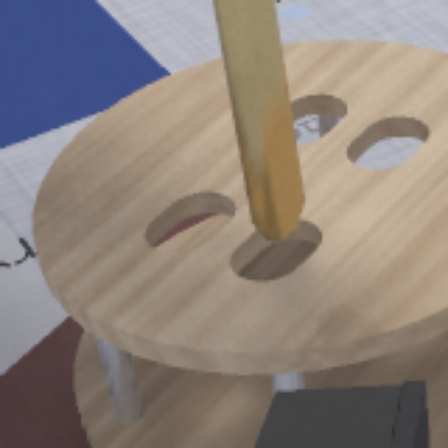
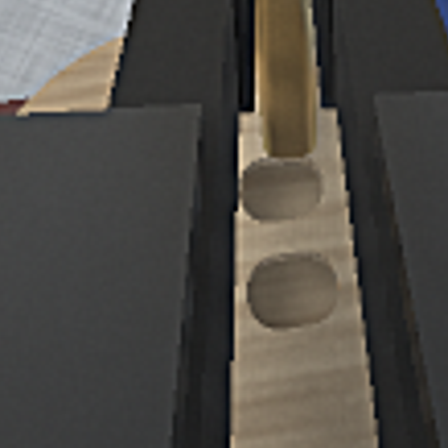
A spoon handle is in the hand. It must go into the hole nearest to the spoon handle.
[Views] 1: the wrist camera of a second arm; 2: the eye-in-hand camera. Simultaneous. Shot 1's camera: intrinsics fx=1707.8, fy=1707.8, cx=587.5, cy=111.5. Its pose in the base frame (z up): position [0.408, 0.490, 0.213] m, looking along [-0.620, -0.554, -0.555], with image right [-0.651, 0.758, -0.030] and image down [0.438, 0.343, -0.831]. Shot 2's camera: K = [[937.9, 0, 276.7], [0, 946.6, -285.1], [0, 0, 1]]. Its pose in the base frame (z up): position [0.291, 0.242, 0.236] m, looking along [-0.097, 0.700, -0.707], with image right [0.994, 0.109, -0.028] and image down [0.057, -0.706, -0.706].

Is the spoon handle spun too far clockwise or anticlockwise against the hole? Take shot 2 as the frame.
clockwise
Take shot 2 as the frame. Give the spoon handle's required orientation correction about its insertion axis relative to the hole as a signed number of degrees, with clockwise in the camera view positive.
-5°
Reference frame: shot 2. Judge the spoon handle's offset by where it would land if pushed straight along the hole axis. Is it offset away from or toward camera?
Away
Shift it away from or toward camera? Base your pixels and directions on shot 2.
Toward
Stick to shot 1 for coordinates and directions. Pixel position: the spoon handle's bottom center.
(281, 230)
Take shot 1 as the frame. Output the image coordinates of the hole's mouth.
(276, 249)
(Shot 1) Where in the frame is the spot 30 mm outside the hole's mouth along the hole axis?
(250, 93)
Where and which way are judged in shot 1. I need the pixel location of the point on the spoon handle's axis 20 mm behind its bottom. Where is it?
(264, 125)
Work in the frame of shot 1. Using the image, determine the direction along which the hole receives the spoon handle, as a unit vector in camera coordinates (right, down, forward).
[0.03, 0.83, 0.56]
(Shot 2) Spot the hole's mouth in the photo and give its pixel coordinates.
(280, 187)
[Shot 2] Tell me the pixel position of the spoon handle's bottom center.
(289, 150)
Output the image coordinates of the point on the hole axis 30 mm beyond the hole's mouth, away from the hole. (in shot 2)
(275, 124)
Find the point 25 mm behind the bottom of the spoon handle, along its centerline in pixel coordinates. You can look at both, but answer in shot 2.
(287, 95)
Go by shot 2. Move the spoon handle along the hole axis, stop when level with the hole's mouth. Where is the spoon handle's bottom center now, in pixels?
(290, 164)
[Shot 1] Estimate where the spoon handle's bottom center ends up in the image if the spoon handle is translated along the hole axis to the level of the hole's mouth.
(287, 264)
